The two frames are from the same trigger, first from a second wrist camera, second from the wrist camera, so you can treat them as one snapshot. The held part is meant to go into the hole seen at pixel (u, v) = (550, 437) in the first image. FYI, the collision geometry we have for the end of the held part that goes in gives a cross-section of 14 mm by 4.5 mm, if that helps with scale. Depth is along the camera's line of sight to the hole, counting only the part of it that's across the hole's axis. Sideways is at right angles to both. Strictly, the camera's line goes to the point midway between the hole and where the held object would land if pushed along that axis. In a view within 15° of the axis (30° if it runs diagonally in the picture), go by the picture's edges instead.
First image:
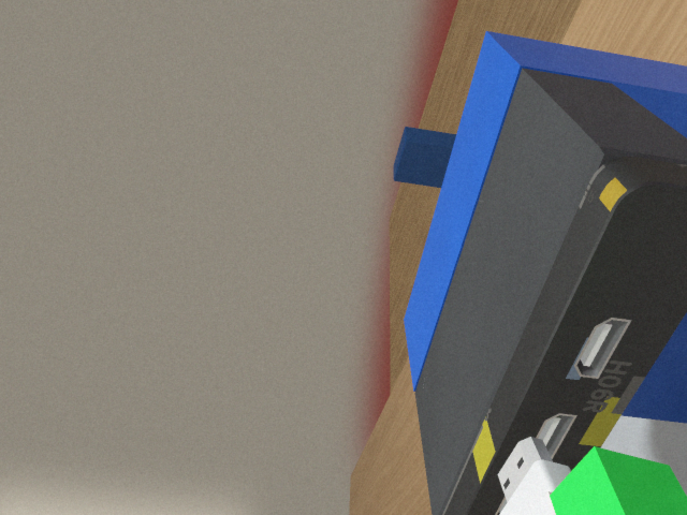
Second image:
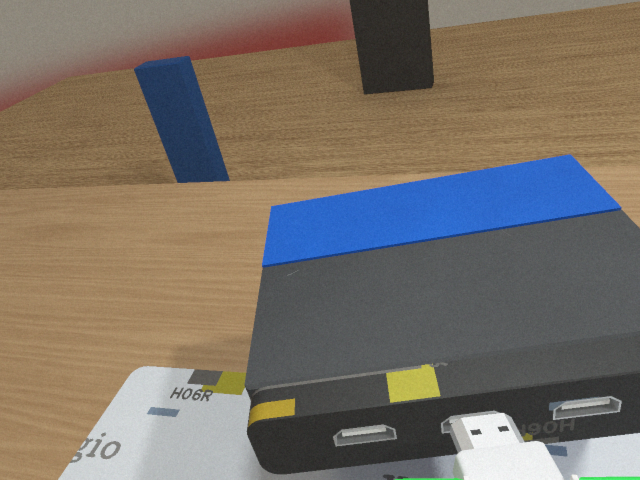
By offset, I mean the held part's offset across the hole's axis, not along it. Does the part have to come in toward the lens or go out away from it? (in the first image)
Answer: out
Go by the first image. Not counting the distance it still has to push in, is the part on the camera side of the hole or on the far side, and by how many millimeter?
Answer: On the camera side, 5 mm.
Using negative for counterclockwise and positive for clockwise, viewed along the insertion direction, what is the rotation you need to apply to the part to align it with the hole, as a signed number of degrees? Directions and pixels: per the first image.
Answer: -10°
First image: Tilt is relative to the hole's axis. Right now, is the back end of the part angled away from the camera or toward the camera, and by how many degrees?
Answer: Toward the camera, 6 degrees
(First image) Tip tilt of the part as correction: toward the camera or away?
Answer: As correction, the tip should be tilted 6° toward the camera.
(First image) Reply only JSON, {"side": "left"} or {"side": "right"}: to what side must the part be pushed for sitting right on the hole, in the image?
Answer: {"side": "right"}
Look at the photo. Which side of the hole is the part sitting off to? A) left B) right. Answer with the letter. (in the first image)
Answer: A
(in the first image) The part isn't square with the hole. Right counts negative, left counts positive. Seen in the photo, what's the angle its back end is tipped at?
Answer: -4°
